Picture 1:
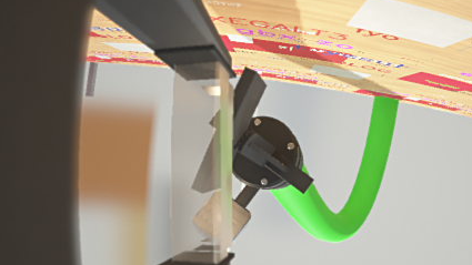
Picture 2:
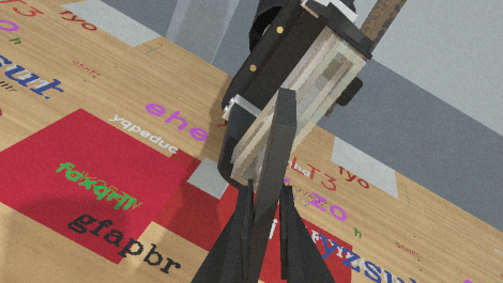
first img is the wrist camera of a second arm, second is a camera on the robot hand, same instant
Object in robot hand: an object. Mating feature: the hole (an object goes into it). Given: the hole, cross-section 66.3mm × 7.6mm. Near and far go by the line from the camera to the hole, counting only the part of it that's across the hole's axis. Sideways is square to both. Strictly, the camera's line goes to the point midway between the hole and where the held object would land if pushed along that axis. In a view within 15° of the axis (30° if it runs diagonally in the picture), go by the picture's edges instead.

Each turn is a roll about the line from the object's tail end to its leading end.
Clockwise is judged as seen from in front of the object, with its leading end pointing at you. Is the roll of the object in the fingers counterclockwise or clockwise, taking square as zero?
counterclockwise

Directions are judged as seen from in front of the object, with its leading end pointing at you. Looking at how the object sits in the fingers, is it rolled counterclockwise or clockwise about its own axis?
counterclockwise

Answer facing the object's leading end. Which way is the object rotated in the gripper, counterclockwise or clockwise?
counterclockwise

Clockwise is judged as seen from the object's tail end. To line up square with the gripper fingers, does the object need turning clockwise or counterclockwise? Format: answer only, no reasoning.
counterclockwise
